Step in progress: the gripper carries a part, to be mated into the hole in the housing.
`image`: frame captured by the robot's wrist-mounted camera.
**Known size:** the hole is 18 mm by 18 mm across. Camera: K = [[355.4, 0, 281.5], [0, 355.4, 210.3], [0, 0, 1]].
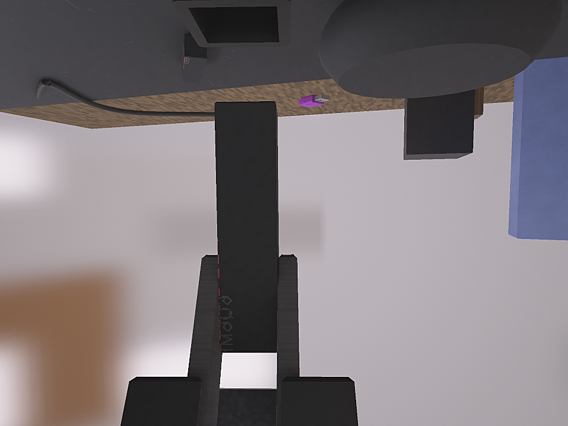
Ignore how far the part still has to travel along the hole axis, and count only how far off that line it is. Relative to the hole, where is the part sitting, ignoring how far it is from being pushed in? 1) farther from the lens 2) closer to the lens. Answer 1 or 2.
1
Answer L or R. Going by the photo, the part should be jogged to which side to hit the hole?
L
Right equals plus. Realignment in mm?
-2 mm
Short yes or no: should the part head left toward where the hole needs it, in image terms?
Yes
